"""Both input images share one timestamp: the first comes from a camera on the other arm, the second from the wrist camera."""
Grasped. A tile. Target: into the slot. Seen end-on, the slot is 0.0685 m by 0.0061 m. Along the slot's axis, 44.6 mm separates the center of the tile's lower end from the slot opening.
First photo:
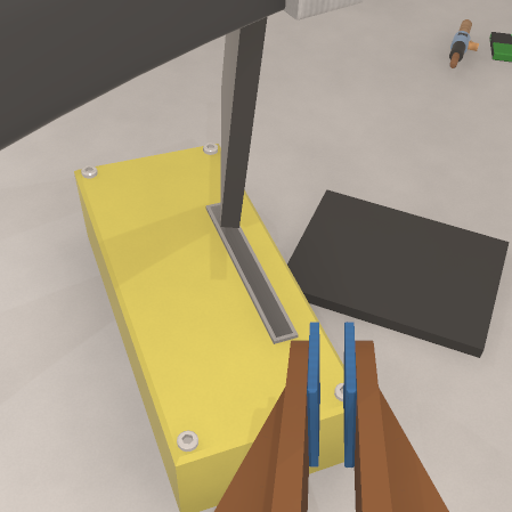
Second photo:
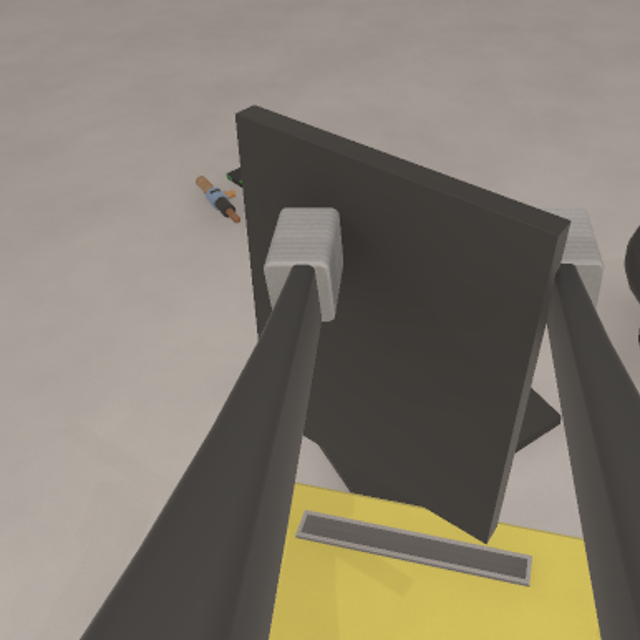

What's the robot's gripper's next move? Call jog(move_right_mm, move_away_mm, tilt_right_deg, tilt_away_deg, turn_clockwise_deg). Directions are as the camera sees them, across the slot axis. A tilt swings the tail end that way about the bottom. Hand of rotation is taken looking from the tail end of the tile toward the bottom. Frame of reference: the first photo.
jog(7.2, -5.8, -4, 3, -19)
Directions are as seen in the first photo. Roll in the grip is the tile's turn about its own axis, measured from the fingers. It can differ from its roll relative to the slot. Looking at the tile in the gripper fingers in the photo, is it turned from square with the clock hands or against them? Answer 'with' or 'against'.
with
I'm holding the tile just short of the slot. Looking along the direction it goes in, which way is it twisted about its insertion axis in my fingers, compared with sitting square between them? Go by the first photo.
Clockwise
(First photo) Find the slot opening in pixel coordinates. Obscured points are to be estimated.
(248, 265)
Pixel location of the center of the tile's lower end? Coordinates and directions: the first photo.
(229, 150)
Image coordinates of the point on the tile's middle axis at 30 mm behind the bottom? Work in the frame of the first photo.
(238, 62)
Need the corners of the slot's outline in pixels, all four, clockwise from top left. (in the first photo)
(210, 207), (224, 203), (293, 332), (276, 337)
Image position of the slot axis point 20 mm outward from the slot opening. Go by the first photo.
(250, 223)
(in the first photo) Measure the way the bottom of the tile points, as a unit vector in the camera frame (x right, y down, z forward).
[-0.14, 0.58, 0.81]
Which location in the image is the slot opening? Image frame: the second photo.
(412, 545)
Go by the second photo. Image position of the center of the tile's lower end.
(373, 467)
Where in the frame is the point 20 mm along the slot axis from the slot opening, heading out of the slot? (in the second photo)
(410, 509)
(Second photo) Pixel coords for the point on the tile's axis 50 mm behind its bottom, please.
(380, 321)
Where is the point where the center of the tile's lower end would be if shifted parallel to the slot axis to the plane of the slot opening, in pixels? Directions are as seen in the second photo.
(382, 554)
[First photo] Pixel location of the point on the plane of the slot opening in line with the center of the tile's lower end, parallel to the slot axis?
(228, 253)
